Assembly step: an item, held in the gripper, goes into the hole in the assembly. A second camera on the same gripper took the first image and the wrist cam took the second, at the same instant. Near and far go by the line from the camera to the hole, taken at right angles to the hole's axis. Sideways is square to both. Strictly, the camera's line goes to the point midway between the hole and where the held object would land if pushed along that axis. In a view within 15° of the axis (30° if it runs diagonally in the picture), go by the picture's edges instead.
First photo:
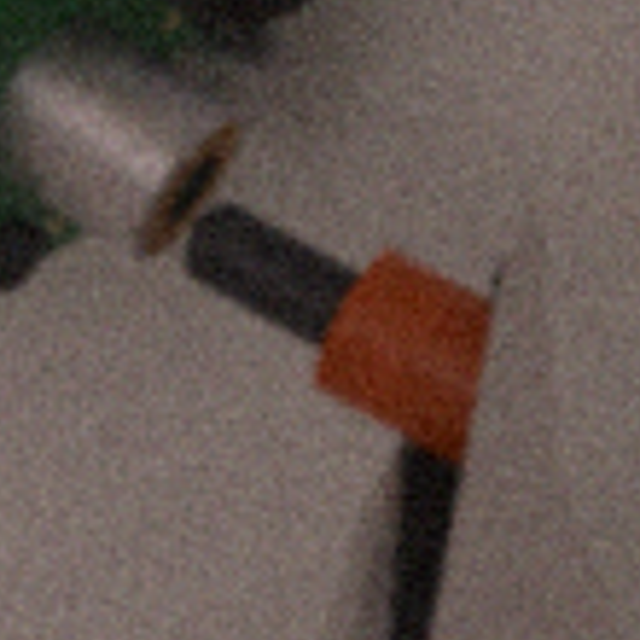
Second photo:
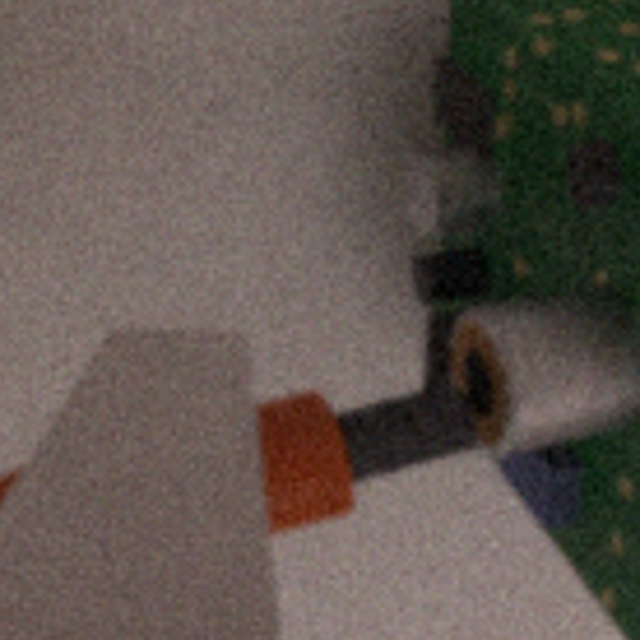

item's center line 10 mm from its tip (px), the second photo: (343, 448)
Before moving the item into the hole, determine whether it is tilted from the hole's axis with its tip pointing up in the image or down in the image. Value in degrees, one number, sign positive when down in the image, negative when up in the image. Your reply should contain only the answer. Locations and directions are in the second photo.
-4
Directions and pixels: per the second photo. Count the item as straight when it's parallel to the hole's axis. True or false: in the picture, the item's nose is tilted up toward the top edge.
True
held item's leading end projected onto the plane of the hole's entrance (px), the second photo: (499, 407)
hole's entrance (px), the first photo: (192, 188)
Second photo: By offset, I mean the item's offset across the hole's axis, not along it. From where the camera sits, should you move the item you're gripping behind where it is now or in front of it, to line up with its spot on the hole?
Behind
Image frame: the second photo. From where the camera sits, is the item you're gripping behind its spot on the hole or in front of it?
In front
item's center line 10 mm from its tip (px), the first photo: (338, 310)
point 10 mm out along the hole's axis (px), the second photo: (360, 407)
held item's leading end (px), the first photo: (199, 233)
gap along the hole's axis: 2.8 mm
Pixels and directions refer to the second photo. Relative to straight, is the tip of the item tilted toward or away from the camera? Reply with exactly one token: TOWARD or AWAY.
TOWARD
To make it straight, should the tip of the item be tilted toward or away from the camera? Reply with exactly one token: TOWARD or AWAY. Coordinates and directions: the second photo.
AWAY
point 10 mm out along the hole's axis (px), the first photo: (321, 273)
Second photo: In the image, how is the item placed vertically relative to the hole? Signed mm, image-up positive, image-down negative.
-2.1 mm
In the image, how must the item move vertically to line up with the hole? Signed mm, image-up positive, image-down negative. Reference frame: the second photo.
+2.1 mm
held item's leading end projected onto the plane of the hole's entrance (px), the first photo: (163, 209)
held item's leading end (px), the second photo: (466, 414)
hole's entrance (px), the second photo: (479, 384)
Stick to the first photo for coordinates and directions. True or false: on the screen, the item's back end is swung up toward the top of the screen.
True
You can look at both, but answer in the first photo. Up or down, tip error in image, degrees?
Down 4°
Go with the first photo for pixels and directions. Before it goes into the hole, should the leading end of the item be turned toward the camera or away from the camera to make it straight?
toward
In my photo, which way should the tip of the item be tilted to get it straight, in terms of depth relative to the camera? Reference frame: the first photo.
Toward the camera
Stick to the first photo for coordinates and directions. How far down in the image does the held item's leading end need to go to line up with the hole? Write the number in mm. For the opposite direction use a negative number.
-2.1
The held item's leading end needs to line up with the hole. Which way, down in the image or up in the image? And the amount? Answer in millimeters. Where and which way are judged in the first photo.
2.1 mm up
